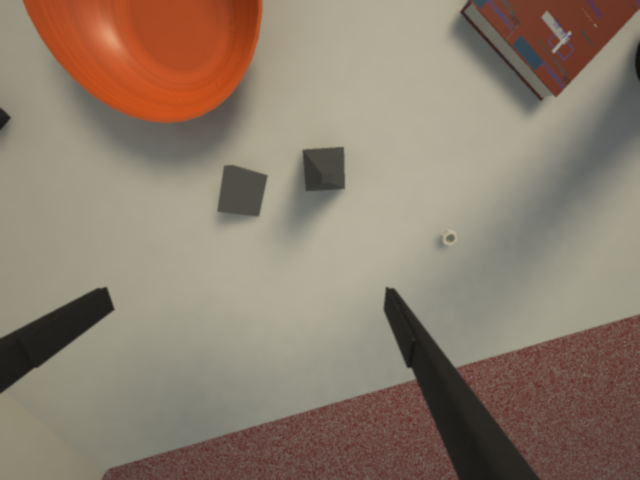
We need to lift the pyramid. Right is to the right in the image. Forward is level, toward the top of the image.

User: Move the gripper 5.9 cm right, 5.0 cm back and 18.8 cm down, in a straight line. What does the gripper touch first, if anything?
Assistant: Nothing
